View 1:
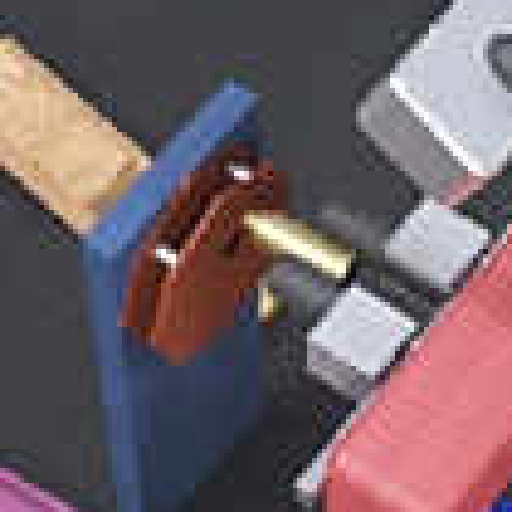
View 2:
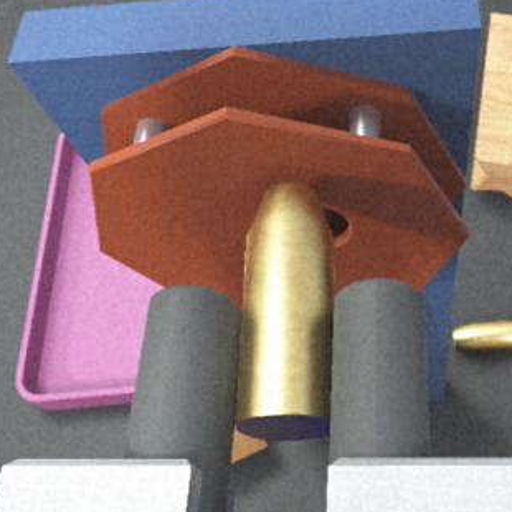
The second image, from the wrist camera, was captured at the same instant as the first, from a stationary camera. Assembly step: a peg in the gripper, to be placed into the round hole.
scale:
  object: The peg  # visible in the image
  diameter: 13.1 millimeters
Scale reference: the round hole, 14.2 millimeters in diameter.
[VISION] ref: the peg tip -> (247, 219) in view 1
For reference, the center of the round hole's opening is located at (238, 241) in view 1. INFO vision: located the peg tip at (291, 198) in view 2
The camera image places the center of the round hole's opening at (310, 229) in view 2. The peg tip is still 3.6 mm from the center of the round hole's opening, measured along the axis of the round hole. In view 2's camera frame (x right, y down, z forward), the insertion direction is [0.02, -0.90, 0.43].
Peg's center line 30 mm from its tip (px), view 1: (332, 265)
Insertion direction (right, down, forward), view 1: [-0.80, -0.53, 0.26]
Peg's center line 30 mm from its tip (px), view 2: (287, 382)
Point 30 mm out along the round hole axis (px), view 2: (301, 392)
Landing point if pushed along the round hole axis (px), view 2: (292, 179)
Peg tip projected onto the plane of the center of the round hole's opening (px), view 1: (237, 213)
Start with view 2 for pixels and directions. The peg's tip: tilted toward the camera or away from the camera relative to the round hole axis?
Away
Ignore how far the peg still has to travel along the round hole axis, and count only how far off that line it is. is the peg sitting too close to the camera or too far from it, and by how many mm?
too close to the camera, 14.7 mm
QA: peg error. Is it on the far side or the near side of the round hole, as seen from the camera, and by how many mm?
Near side, 14.7 mm
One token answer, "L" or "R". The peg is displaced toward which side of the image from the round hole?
L
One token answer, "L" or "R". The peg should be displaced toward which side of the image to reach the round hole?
R
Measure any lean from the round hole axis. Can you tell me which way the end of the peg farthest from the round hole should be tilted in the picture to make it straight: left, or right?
Left
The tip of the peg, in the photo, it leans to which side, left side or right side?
left
